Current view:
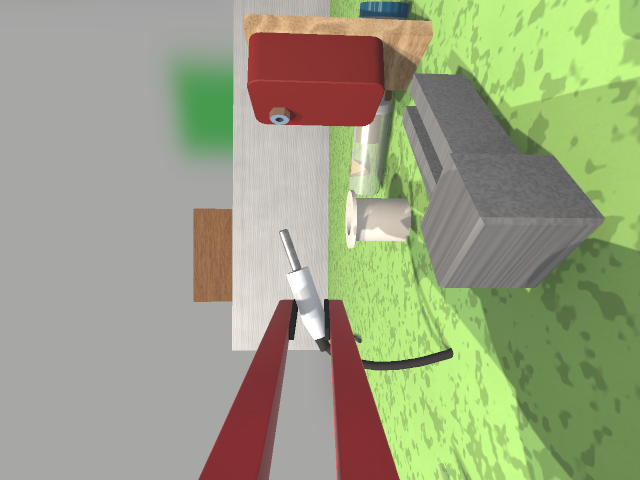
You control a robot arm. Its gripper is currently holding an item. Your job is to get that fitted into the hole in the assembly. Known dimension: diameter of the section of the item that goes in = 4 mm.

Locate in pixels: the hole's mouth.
(279, 119)

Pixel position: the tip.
(282, 229)

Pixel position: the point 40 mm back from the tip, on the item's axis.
(314, 319)

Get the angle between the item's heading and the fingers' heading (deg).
74.9°

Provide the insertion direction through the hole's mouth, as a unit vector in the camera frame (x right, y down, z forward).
[0.00, -0.99, 0.17]

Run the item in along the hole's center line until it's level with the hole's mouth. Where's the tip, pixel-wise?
(285, 94)

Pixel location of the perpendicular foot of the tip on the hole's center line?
(277, 238)

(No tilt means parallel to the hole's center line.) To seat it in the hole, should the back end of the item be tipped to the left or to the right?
left

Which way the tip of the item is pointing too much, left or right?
It points too much to the left.

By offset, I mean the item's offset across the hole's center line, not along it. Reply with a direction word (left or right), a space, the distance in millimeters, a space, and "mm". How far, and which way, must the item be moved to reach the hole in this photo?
left 2.6 mm

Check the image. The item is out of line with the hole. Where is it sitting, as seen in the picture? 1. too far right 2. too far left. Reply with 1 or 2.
1

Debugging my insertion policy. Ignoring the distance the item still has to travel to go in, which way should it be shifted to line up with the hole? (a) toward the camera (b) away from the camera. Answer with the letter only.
b

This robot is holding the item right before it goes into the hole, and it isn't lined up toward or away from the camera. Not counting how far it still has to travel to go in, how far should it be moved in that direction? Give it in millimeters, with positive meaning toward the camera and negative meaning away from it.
-22.0 mm

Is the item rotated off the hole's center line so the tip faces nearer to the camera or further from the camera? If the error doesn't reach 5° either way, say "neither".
nearer
